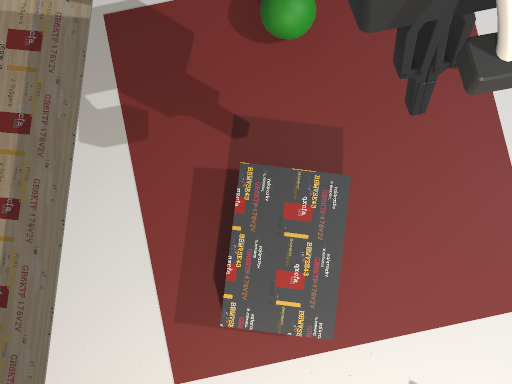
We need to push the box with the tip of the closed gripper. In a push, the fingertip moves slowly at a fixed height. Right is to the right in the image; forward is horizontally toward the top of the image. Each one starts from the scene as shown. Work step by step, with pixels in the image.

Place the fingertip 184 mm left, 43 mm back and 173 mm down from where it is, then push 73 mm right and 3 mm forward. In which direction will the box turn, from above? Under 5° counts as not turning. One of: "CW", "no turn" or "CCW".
Center of mass: [284, 249]
Path: [220, 177] to [282, 174]
Looking along the push, its line passes 88 mm left of the center of mass.
Pushing on the left turns it clockwise.
Answer: CW

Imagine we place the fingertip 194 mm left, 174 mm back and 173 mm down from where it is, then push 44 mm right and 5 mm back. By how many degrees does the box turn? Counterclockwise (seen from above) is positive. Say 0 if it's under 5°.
Center of mass: [284, 249]
Path: [211, 289] to [249, 294]
Looking along the push, its line passes 56 mm right of the center of mass.
Pushing on the right turns it counterclockwise.
Answer: 15

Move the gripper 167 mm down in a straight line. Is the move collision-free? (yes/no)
Path of the gripper's tip: [415, 106] to [376, 140]
Height above the table: 185 mm to 17 mm
Nothing is in the way.
Answer: yes

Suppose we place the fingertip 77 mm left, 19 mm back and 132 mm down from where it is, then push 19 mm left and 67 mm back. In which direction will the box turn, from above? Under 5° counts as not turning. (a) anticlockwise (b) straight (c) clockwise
Center of mass: [284, 249]
Path: [314, 151] to [297, 211]
Looking along the push, its line passes 2 mm left of the center of mass.
That leaves almost no lever to turn it.
Answer: b

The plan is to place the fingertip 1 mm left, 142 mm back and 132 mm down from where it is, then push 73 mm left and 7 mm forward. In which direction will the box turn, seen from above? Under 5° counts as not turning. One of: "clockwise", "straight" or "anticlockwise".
Center of mass: [284, 249]
Path: [385, 262] to [318, 256]
Looking along the push, its line passes 3 mm left of the center of mass.
That leaves almost no lever to turn it.
Answer: straight

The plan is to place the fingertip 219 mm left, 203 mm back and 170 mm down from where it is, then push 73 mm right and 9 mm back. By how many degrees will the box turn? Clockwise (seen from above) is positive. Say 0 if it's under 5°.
Center of mass: [284, 249]
Path: [189, 315] to [252, 323]
Looking along the push, its line passes 88 mm right of the center of mass.
Pushing on the right turns it counterclockwise.
Answer: -20
